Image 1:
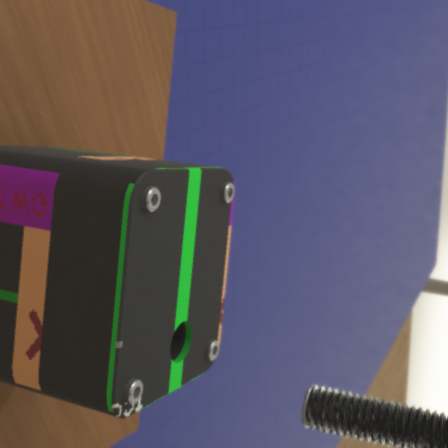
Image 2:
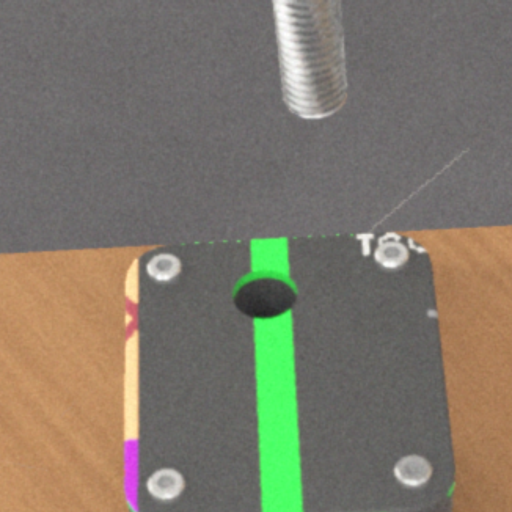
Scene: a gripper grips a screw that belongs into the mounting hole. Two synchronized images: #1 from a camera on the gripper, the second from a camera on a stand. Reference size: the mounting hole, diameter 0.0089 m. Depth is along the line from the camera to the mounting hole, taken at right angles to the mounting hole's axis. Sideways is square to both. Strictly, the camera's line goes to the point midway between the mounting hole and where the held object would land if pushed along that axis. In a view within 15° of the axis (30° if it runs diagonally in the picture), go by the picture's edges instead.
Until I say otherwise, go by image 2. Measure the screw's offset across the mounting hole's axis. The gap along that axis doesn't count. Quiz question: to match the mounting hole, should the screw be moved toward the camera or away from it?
Toward it
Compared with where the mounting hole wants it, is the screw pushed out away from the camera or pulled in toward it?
Pushed out
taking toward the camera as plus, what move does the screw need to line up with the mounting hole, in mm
+3.3 mm
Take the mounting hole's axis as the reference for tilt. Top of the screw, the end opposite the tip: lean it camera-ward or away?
Away
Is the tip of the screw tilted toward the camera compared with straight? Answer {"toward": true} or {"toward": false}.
{"toward": false}
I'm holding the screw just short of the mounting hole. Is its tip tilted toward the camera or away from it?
Away from the camera.
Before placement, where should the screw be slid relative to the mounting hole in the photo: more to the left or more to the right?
It should be slid more to the left.
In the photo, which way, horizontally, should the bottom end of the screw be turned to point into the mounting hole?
Left
